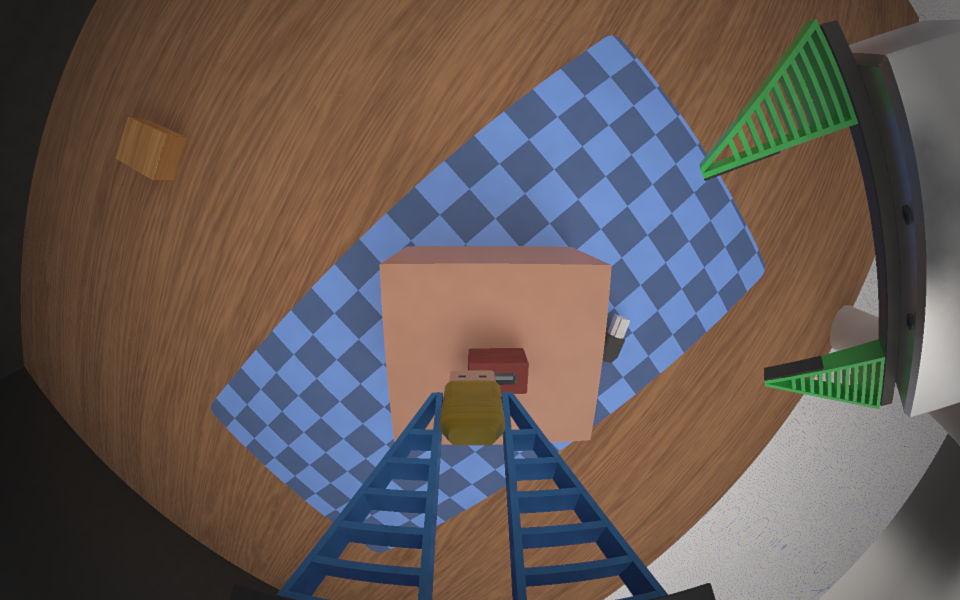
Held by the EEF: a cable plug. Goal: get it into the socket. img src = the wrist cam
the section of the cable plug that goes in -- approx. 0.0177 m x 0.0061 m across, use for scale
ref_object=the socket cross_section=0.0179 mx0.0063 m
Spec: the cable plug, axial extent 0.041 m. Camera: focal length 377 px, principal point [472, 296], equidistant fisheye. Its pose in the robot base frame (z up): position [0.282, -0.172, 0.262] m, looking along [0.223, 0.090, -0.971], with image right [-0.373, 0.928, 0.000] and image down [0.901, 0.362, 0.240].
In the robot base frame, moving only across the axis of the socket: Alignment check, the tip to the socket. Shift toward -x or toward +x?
+x
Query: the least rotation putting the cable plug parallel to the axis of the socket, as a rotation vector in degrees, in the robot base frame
[0, 0, 0]
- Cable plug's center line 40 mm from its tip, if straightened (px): [472, 435]
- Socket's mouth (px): [498, 378]
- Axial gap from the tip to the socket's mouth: 28.7 mm
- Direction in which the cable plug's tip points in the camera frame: [0.00, -0.24, 0.97]
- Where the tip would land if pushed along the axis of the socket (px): [472, 350]
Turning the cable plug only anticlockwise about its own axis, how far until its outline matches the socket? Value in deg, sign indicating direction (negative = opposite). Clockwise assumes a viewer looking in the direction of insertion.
0
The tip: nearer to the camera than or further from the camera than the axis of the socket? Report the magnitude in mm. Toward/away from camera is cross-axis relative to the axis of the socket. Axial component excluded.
Nearer, 16.1 mm
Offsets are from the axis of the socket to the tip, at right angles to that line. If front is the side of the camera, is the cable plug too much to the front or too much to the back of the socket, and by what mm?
Too much to the front, 16.1 mm.
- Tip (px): [472, 377]
